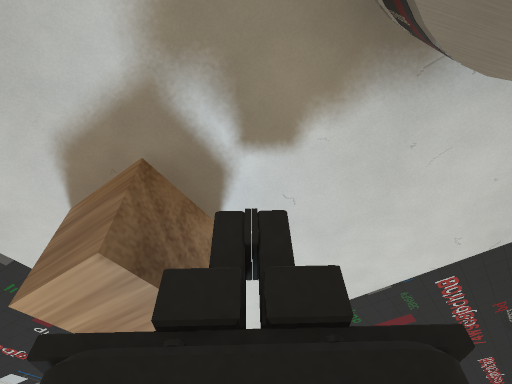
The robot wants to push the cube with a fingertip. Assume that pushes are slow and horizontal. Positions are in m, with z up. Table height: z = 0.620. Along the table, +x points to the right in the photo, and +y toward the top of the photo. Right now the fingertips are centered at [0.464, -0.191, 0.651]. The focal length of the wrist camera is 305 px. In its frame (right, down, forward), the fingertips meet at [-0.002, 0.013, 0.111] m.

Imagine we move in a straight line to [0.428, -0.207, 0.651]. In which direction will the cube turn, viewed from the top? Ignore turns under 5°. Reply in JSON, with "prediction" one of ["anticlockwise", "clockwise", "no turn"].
{"prediction": "no turn"}
